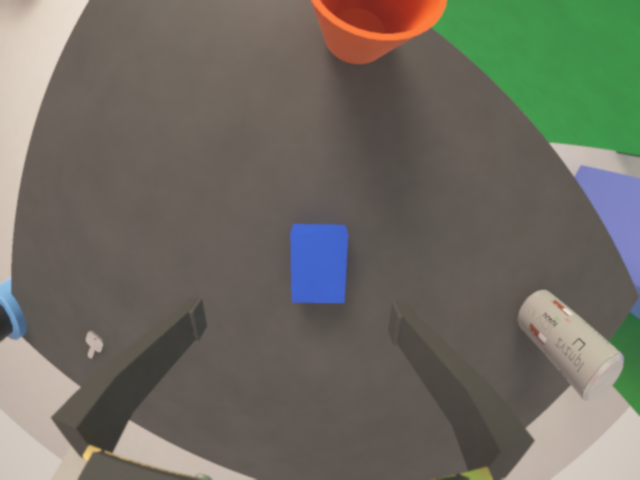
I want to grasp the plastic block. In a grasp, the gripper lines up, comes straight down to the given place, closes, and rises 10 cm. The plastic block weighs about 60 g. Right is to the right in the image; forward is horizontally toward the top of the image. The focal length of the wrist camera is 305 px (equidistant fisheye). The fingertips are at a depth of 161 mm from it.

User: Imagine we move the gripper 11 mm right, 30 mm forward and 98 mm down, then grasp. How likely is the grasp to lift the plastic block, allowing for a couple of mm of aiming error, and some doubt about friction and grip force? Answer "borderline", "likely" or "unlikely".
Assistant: borderline

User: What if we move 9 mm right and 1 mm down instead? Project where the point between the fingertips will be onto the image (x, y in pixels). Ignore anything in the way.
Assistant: [311, 315]

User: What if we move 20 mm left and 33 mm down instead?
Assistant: [267, 288]

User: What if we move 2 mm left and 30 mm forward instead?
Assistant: [289, 265]

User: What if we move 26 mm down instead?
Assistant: [298, 293]
